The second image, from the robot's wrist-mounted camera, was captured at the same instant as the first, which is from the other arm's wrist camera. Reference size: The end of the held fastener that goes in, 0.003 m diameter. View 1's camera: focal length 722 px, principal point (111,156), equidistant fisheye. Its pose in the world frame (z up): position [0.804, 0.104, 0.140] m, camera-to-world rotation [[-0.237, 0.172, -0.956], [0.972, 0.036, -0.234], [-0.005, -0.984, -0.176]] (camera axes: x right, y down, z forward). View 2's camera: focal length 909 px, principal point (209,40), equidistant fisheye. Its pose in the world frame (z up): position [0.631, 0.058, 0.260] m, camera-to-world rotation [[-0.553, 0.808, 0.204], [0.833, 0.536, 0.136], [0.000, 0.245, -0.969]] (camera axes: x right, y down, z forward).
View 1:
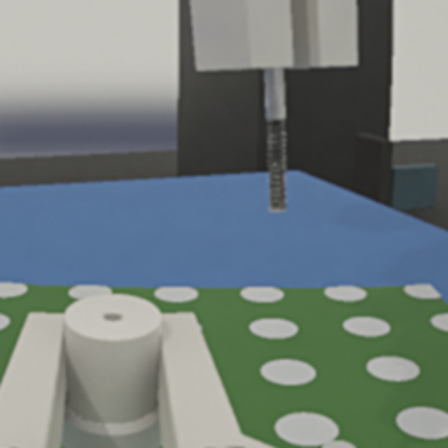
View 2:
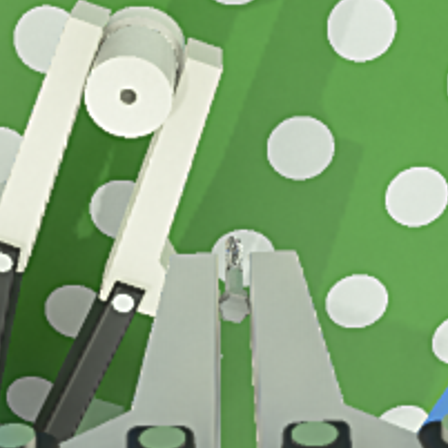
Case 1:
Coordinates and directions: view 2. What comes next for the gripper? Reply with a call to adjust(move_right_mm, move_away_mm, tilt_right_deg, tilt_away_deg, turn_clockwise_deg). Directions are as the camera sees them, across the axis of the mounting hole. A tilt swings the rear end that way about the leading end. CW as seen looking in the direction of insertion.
adjust(-22.6, -15.8, 1, 11, 0)
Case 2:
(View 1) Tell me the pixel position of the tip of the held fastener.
(277,210)
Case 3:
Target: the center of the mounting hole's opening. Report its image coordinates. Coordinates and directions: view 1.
(113,315)
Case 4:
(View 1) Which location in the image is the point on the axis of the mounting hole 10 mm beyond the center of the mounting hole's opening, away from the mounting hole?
(113,266)
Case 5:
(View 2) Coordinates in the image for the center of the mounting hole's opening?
(128,97)
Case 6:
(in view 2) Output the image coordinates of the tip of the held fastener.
(232,243)
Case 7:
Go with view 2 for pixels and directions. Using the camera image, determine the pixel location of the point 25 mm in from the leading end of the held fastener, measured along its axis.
(234,303)
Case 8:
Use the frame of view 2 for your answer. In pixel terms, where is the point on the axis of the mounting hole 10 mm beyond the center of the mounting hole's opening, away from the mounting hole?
(122,118)
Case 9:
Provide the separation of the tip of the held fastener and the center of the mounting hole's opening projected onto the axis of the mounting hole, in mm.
24.2 mm
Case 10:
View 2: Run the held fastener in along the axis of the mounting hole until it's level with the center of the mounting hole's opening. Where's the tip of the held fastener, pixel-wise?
(232,179)
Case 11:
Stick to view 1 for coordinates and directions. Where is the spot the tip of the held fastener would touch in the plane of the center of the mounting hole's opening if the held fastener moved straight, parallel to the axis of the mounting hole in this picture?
(264,342)
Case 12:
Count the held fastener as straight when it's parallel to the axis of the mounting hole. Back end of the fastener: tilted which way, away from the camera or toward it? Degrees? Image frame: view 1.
Away from the camera, 10°
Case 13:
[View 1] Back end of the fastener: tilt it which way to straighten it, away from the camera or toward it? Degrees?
Toward the camera, 10°
